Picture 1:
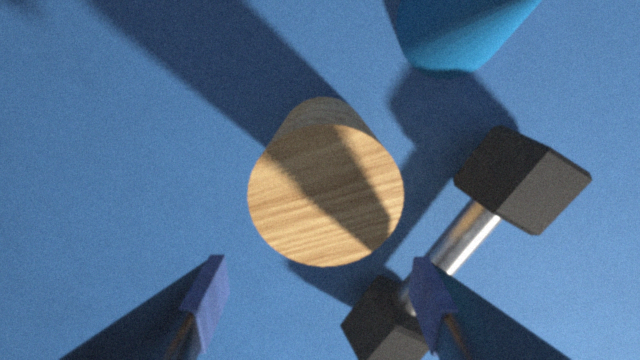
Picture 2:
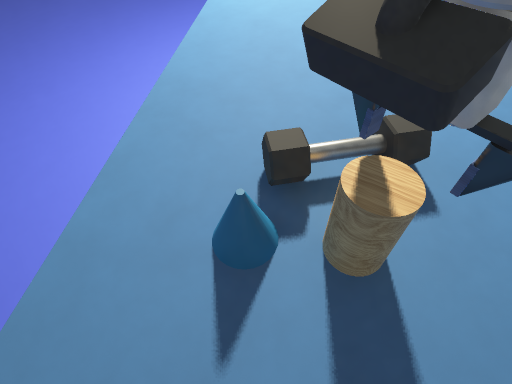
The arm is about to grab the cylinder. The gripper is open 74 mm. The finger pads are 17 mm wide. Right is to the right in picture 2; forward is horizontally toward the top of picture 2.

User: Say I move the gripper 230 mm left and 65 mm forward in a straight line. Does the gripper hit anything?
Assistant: No.
